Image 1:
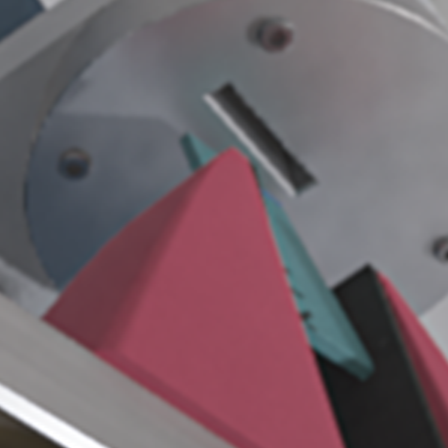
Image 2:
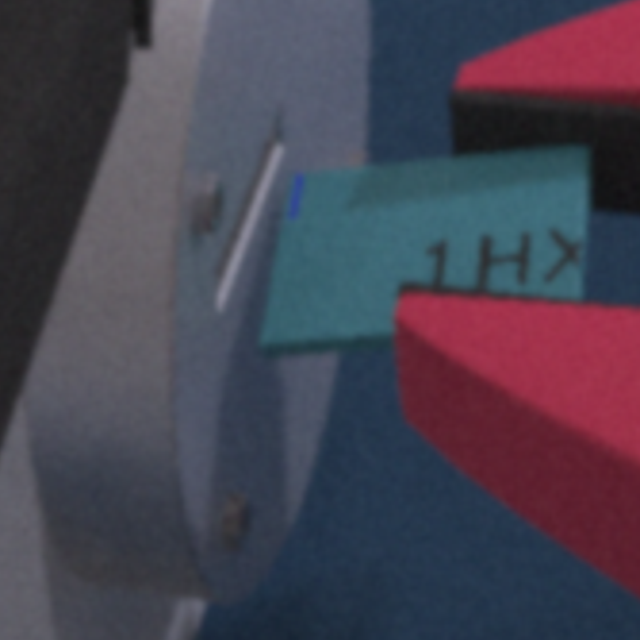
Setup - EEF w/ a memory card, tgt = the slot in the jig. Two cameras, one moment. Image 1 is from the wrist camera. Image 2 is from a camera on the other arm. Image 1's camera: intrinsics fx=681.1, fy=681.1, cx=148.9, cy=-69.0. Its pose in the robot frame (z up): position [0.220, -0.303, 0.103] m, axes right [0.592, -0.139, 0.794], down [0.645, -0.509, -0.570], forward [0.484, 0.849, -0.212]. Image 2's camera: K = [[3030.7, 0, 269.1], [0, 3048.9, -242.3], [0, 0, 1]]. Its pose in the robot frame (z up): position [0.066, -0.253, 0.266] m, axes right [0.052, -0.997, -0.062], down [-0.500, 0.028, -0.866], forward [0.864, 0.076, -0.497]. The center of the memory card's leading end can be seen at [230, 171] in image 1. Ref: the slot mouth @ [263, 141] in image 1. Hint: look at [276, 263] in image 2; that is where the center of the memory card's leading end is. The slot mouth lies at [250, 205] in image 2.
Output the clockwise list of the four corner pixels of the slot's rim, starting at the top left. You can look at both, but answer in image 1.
[208, 97], [229, 83], [315, 182], [295, 194]
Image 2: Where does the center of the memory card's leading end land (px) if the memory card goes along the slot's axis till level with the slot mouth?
[255, 261]
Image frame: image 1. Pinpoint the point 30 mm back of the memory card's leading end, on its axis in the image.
[308, 325]
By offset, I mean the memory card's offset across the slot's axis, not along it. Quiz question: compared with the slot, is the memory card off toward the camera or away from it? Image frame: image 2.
Away from it
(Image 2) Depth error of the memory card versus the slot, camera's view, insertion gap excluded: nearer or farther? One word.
farther
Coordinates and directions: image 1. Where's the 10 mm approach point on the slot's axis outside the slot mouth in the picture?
[275, 184]
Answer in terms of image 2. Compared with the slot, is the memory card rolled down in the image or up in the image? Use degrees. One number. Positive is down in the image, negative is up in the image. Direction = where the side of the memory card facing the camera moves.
7
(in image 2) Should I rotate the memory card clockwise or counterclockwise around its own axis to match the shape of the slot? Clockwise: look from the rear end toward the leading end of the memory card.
Clockwise
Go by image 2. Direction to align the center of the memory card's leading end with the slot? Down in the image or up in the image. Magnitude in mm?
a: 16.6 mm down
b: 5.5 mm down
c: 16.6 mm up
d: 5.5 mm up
d
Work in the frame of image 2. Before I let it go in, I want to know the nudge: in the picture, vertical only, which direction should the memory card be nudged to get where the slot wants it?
Up
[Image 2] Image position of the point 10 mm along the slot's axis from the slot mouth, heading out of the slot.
[346, 215]
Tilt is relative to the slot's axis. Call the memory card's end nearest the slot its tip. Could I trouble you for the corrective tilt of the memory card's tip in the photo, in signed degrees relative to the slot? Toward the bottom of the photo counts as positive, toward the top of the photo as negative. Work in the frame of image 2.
-11°
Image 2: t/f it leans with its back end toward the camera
true
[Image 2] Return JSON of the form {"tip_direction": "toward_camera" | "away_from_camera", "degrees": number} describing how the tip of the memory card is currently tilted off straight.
{"tip_direction": "away_from_camera", "degrees": 3}
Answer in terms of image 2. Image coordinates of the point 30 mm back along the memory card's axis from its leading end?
[564, 237]
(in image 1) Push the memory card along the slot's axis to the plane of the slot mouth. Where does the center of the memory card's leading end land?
[228, 162]
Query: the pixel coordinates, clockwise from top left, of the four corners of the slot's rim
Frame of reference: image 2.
[279, 112], [282, 144], [220, 305], [217, 272]
